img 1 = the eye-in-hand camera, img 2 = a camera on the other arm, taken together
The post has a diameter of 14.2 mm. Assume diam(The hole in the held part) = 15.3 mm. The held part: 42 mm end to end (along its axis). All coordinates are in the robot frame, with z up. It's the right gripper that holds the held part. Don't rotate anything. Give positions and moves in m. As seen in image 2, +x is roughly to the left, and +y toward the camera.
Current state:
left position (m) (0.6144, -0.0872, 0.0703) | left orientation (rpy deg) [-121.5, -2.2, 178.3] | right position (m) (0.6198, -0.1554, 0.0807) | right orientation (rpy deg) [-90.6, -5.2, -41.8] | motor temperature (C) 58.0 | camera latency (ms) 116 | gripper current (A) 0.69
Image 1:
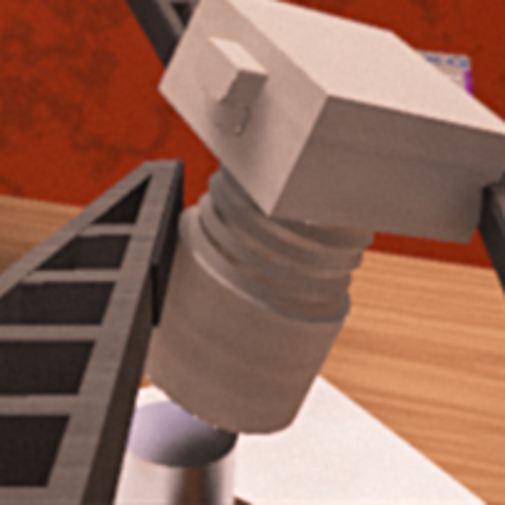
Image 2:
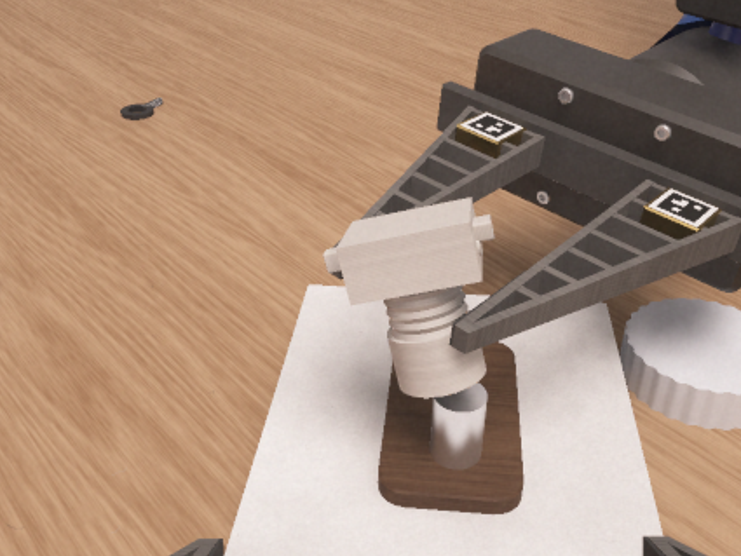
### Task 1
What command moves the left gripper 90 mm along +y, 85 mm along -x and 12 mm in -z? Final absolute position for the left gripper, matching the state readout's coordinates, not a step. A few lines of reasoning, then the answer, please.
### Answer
Now at (0.6144, -0.0872, 0.0703)
Move by (-0.0850, 0.0900, -0.0120)
x: 0.6144 - 0.0850 = 0.5294
y: -0.0872 + 0.0900 = 0.0028
z: 0.0703 - 0.0120 = 0.0583
So: (0.5294, 0.0028, 0.0583)

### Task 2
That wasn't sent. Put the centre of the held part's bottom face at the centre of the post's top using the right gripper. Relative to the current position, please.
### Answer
(-0.0049, -0.0005, -0.0060)

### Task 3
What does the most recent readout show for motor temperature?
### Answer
58.0 C
